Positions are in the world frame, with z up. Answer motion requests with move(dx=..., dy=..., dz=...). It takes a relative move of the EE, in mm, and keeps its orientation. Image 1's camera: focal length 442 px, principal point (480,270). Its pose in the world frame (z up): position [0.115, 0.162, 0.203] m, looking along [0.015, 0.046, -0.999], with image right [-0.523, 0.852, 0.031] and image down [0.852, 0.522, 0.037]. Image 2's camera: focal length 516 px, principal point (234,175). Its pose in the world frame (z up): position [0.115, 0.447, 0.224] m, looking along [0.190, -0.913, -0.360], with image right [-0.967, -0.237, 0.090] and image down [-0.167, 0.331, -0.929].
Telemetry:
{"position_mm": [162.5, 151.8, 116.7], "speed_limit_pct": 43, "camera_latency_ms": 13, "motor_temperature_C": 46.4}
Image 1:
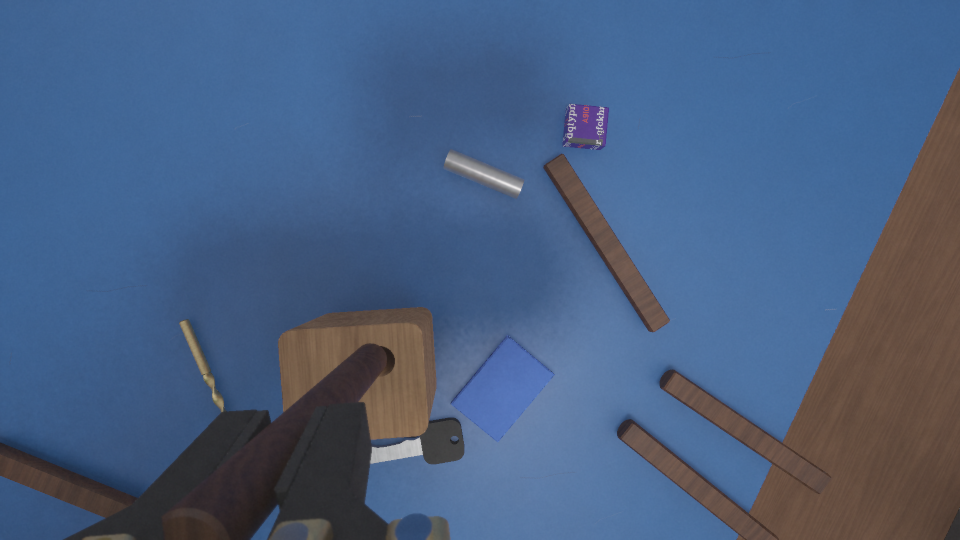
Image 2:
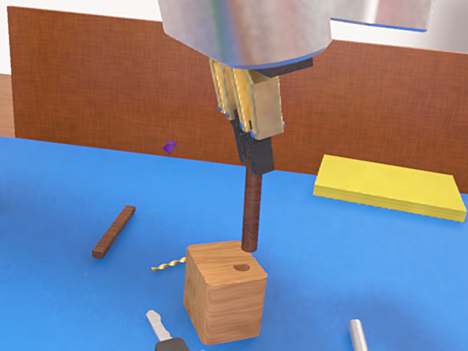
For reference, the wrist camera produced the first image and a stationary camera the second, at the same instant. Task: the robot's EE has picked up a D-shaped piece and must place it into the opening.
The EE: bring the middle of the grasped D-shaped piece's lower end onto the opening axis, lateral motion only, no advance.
move(dx=3.3, dy=2.2, dz=0.0)
